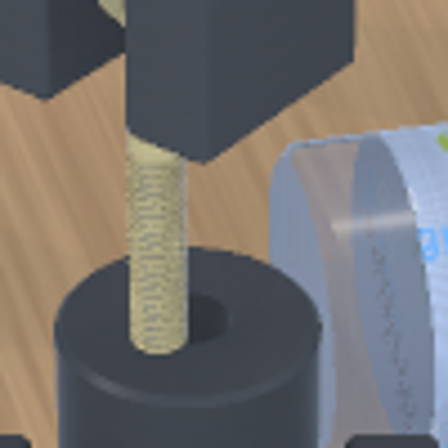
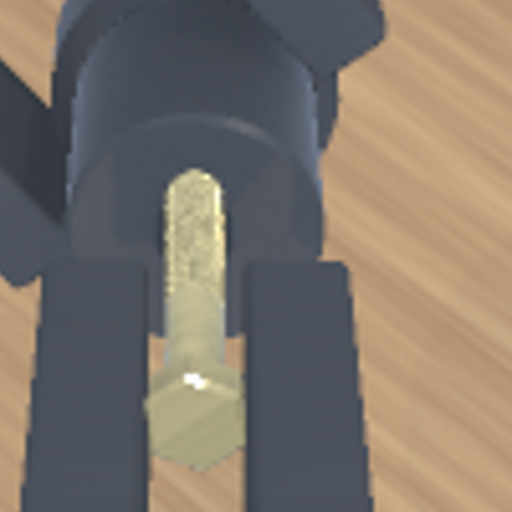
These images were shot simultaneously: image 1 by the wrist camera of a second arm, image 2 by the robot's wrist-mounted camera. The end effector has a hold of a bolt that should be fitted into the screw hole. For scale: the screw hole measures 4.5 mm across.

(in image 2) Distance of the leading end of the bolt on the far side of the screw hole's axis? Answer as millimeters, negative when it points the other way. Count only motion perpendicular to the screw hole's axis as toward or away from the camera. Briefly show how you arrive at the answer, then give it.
Image 2: leading end at (195, 195), screw hole at (194, 233)
Image 1: leading end at (158, 337), screw hole at (187, 318)
Let g be the gap along the axis, d the offset away from image 2's camera, and s the offset to the right in image 2
s ≈ 0.0 mm
In image 2 it looks -2.0 mm out along the axis: 0.5 g + 0.87 d = -2.0
In image 1 it looks -1.0 mm out along the axis: 0.81 g + 0.46 d + 0.36 s = -1.0
Solving: g = 0.1 mm, d = -2.4 mm
So: -2.4
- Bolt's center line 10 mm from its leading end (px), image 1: (156, 172)
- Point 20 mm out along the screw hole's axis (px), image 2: (194, 448)
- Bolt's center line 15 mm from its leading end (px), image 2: (195, 348)
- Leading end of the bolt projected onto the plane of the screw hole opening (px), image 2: (195, 194)
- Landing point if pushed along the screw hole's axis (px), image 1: (158, 339)

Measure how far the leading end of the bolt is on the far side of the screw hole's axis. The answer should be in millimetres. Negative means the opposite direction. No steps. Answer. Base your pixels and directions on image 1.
-1.8

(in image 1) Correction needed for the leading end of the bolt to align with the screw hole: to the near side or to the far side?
Far side

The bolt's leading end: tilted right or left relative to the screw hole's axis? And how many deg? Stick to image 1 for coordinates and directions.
0 deg
